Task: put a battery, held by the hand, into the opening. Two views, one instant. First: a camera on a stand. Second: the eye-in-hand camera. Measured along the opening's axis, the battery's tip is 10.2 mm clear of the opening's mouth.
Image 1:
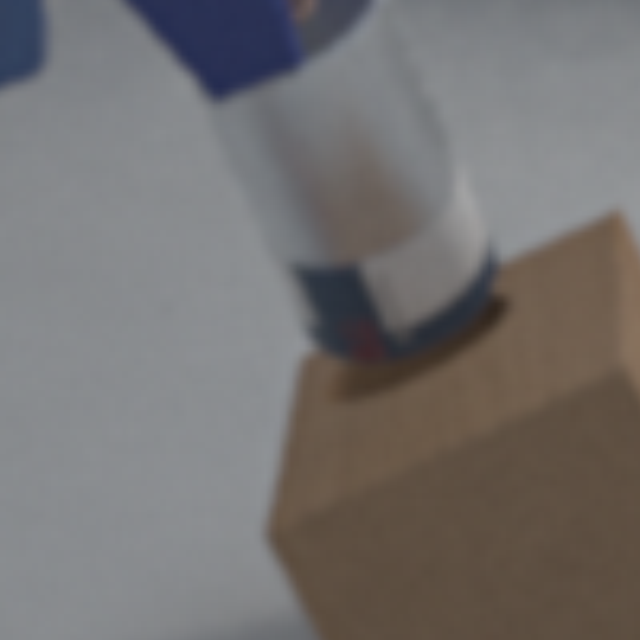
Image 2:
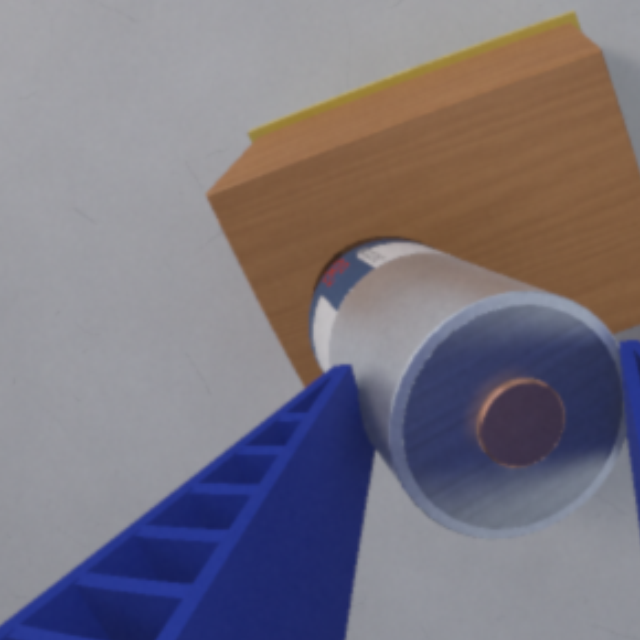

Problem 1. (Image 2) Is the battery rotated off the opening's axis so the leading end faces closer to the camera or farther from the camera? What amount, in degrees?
Farther, 19°
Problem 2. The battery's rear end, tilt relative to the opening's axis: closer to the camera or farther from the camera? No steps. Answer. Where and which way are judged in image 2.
Closer
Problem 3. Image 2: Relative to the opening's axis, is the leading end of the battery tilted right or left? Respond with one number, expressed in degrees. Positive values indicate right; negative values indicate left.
-16
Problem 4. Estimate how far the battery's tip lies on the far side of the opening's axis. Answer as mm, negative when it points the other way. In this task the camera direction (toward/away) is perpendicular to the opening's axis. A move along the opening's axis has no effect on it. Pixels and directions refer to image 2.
-2.8
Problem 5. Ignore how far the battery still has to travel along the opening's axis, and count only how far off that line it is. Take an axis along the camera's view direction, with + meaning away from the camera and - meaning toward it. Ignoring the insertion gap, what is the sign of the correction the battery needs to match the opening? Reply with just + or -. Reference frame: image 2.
+
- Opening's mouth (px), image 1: (416,348)
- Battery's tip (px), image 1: (400,291)
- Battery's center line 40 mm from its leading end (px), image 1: (322,110)
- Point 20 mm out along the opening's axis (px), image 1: (361,242)
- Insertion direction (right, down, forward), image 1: [0.40, 0.88, 0.24]
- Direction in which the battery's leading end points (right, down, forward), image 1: [0.19, 0.77, 0.60]
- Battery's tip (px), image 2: (391,322)
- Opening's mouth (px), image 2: (391,311)
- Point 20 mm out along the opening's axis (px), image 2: (384,360)
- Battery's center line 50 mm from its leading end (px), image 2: (486,396)
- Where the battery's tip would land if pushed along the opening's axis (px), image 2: (395,299)
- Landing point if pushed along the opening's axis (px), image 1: (428,345)
